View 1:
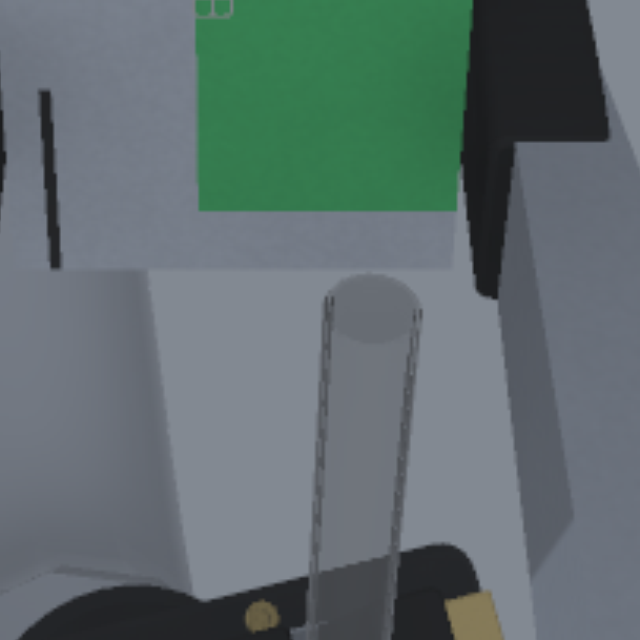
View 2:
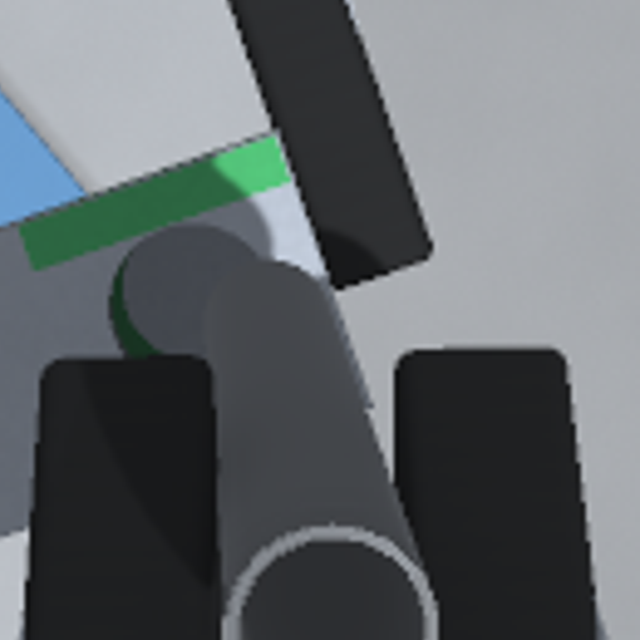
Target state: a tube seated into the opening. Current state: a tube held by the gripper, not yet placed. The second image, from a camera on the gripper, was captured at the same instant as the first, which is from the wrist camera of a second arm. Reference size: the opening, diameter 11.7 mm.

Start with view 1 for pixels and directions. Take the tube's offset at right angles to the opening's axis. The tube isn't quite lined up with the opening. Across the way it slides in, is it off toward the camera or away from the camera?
away
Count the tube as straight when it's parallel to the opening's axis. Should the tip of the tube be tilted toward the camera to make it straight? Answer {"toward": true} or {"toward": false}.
{"toward": false}
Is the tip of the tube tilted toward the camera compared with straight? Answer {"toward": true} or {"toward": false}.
{"toward": true}
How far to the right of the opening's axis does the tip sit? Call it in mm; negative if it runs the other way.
4.6
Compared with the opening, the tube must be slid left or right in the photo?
Left
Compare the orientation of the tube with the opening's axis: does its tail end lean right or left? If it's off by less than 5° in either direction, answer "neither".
neither
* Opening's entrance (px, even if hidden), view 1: [320, 188]
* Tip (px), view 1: [372, 310]
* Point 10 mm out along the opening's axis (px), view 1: [318, 281]
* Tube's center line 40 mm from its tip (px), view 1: [351, 591]
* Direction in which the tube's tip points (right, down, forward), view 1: [0.01, -0.78, -0.63]
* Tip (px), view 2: [268, 322]
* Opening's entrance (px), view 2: [192, 307]
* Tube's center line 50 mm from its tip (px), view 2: [296, 460]
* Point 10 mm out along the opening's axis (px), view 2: [190, 315]
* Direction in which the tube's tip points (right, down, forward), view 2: [-0.04, -0.16, 0.99]
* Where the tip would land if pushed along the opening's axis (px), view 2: [265, 310]
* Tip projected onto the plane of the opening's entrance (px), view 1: [379, 173]
